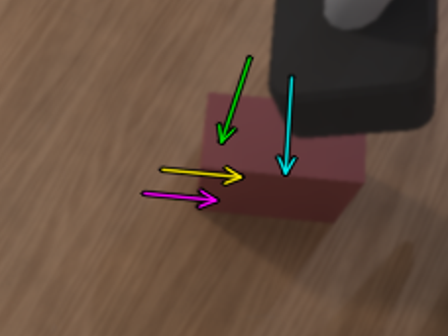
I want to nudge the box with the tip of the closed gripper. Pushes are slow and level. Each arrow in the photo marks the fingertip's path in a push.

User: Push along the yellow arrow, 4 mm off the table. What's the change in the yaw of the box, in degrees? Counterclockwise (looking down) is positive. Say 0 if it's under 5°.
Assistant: 0
